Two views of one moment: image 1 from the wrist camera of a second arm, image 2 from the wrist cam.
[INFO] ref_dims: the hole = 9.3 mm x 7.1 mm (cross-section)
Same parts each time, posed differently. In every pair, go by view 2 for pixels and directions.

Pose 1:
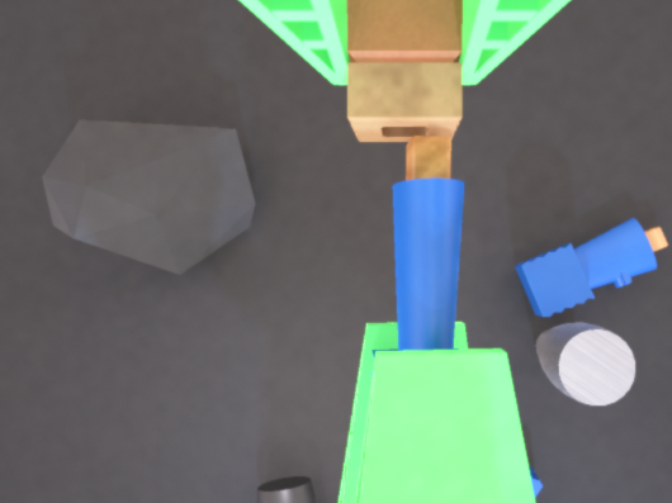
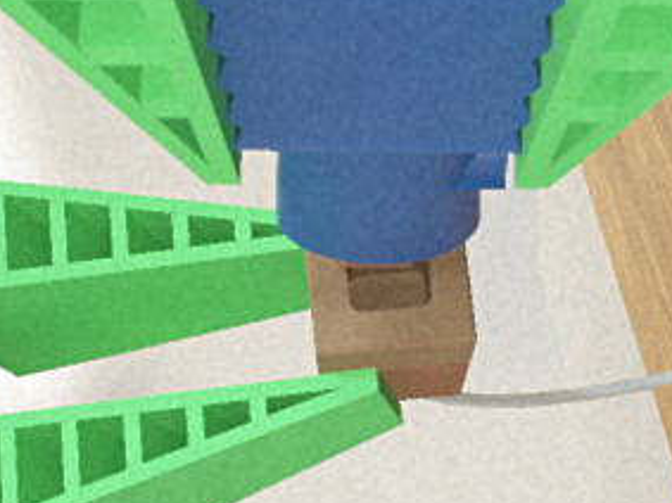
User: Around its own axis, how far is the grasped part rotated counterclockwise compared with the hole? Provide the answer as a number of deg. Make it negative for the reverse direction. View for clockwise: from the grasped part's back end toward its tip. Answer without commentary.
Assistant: -7
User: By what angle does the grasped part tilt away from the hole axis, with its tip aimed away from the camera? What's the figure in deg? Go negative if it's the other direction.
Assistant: 1
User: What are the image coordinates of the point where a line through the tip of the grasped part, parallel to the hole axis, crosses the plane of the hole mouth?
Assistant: (377, 249)
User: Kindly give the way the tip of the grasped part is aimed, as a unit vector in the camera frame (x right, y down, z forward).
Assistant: [0.02, 0.16, 0.99]

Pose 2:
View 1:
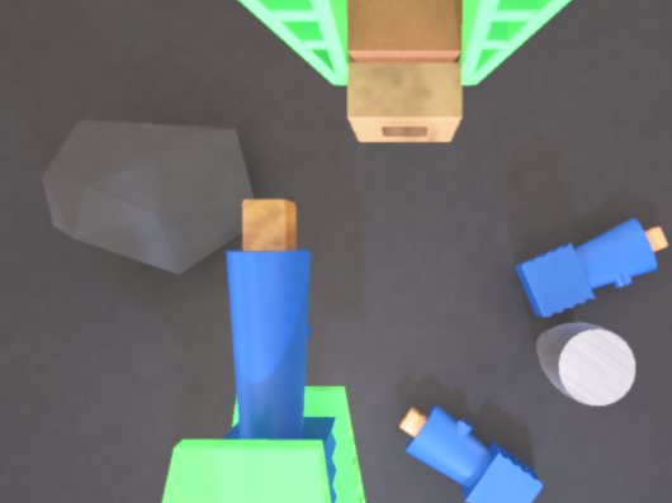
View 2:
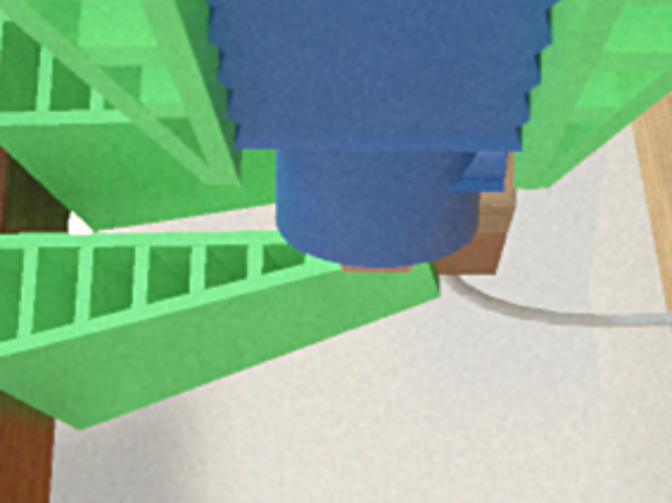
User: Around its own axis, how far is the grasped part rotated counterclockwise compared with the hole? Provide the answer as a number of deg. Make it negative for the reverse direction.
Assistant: 0
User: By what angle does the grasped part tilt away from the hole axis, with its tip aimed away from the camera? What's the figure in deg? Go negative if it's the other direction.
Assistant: 0
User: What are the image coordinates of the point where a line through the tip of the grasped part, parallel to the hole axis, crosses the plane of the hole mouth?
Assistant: (375, 288)
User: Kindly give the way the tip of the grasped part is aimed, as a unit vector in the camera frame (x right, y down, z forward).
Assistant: [0.01, 0.17, 0.98]

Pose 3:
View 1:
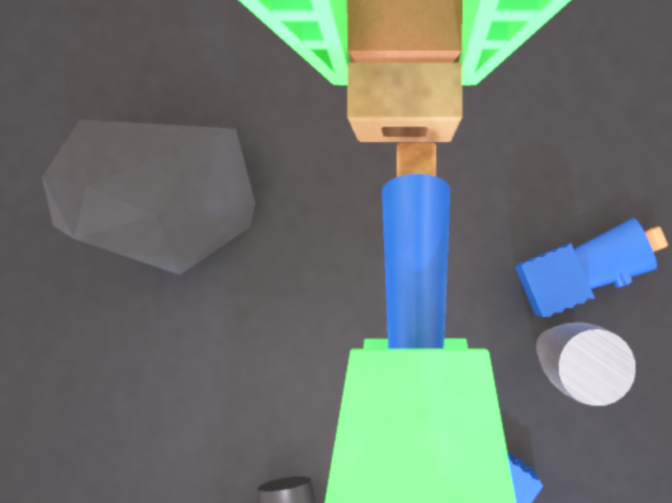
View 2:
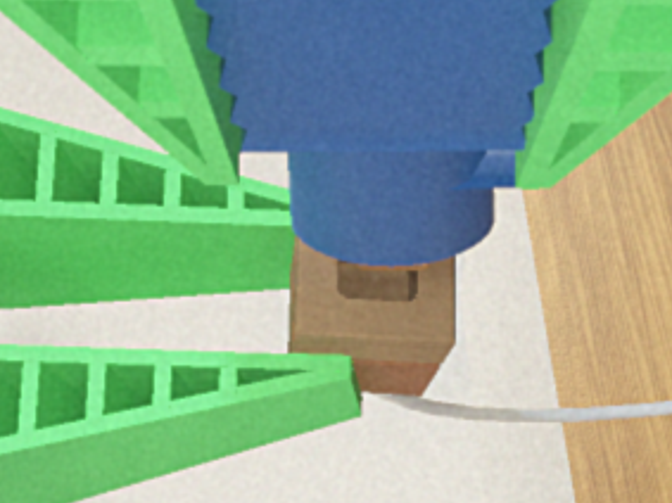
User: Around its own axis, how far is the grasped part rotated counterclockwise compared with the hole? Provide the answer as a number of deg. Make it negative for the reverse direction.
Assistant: 0
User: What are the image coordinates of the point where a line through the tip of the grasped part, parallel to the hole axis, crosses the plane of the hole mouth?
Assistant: (390, 255)
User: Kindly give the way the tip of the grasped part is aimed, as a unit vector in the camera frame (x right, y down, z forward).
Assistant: [0.05, 0.17, 0.98]

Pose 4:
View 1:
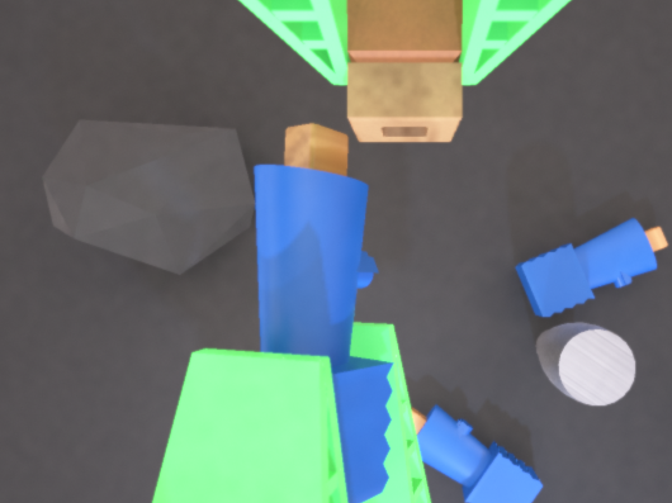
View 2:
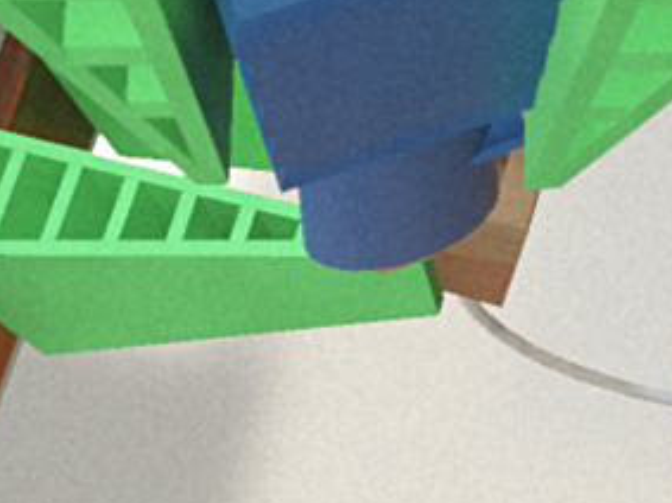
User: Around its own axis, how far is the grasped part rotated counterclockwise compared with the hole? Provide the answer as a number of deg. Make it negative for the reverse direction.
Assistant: 34
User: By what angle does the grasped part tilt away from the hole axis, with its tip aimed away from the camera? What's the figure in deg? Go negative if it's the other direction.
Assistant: 2
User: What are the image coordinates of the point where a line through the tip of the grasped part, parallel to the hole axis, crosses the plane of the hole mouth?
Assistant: (403, 244)
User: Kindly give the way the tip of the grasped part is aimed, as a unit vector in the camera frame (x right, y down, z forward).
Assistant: [0.08, 0.15, 0.99]

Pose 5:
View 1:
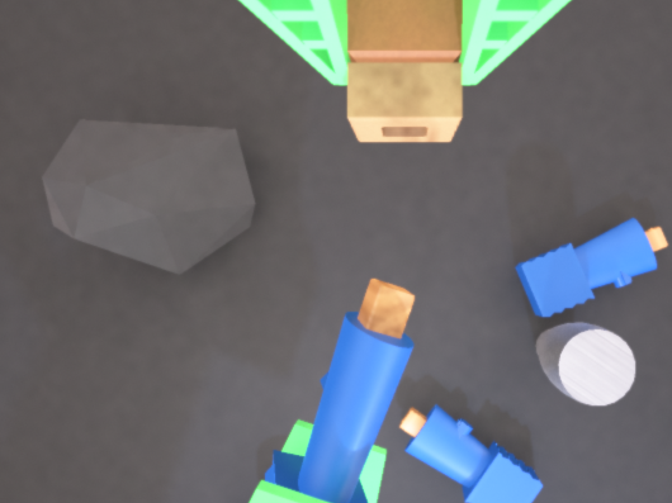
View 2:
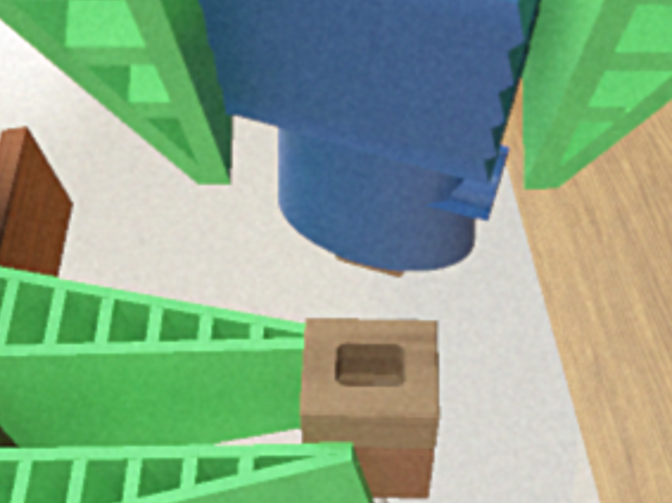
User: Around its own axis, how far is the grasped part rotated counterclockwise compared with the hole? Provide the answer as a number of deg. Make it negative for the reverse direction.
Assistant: -16
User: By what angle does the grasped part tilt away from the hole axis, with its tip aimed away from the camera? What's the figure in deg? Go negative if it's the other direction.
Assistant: 19
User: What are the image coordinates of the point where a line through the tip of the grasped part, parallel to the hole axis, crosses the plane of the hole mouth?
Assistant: (371, 376)
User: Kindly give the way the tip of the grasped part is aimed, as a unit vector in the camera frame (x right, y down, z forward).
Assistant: [0.01, 0.17, 0.99]

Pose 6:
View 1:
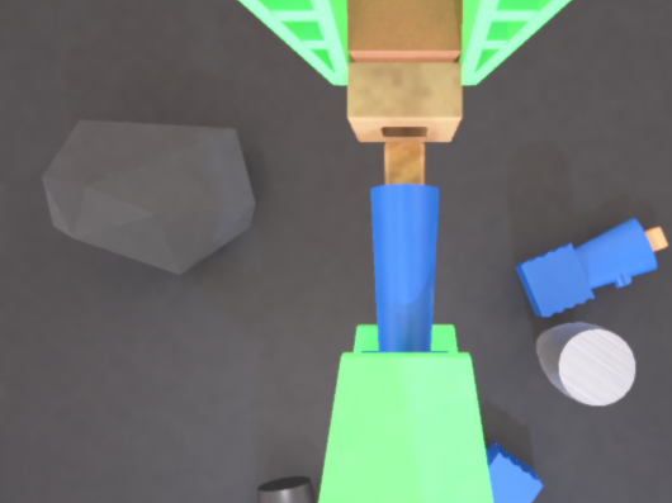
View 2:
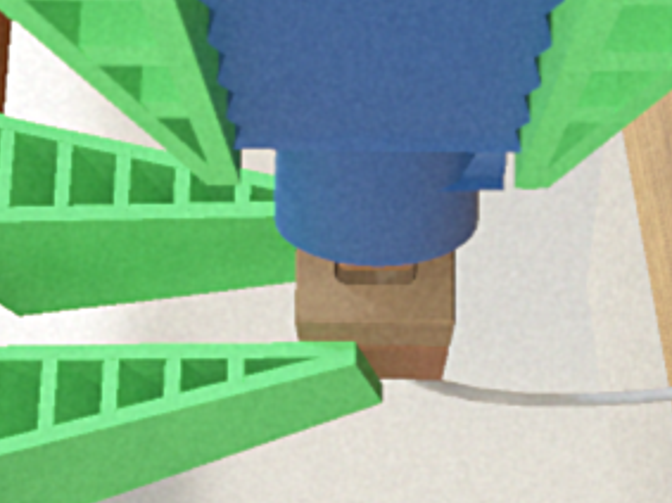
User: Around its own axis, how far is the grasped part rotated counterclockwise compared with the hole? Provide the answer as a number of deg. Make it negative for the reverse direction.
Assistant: 0
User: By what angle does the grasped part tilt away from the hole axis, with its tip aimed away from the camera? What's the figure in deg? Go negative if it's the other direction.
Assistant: 0
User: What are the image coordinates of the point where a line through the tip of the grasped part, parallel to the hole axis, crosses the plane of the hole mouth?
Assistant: (375, 254)
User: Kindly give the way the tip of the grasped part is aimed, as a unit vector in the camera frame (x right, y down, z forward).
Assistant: [0.01, 0.17, 0.99]
